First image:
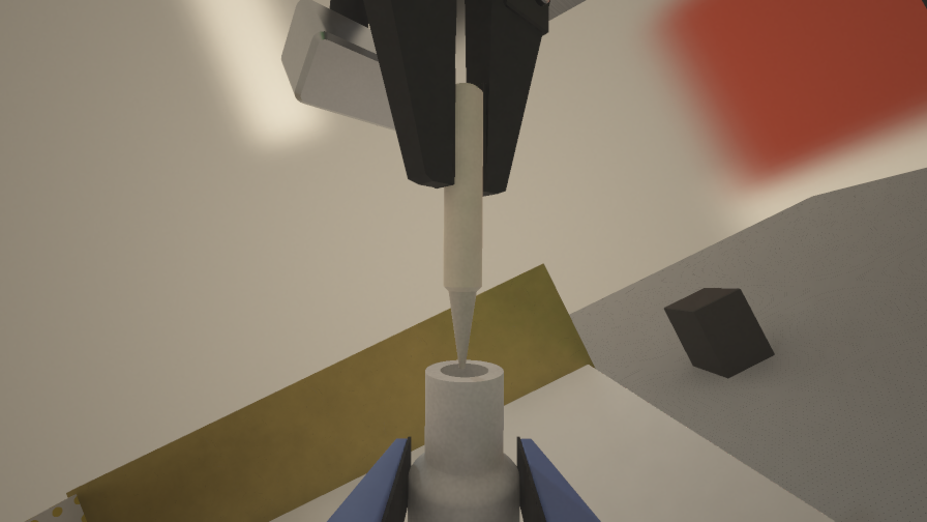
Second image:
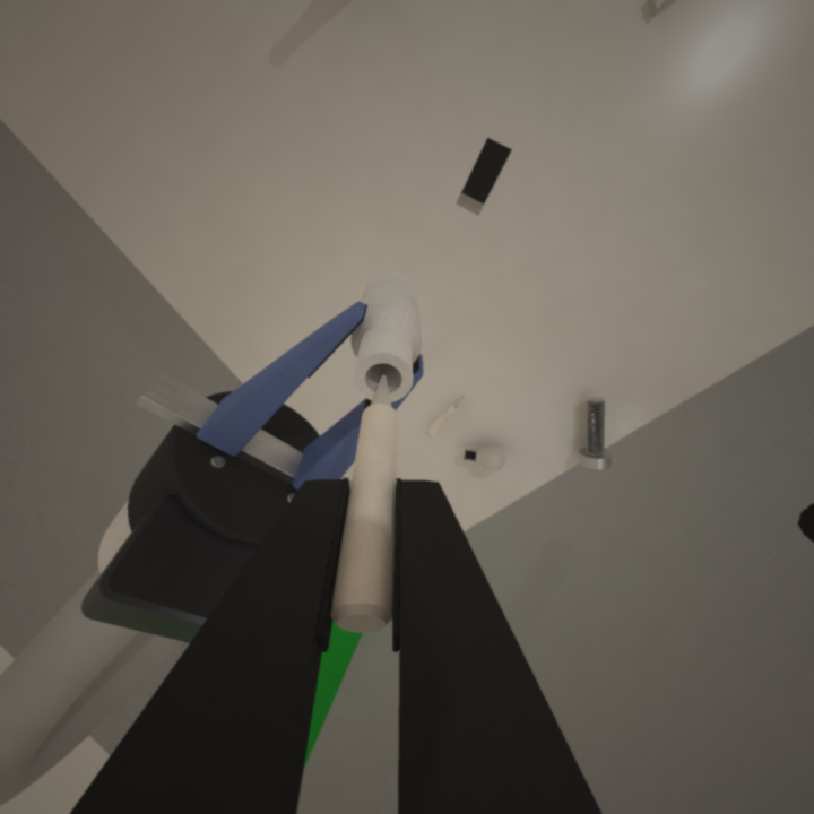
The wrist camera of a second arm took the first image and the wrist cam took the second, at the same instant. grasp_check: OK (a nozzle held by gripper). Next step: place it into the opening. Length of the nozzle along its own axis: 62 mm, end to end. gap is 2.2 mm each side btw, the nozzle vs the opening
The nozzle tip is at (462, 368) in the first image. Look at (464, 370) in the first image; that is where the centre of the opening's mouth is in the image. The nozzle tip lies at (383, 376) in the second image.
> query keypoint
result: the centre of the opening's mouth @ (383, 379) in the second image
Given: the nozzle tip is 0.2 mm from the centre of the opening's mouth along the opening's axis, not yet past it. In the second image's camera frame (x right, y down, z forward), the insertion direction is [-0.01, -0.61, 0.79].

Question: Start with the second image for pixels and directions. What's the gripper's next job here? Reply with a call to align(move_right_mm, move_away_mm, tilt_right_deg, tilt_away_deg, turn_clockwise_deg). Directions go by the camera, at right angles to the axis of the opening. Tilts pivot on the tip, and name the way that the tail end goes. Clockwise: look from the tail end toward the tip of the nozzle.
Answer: align(-0.1, 1.0, 0, 0, 0)
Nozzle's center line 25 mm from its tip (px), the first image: (462, 255)
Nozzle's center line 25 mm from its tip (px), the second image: (378, 437)
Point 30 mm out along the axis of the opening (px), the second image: (376, 455)
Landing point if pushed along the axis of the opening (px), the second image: (383, 376)
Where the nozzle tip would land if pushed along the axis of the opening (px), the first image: (462, 368)

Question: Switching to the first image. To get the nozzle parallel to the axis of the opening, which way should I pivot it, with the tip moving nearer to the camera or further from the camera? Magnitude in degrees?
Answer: 0°
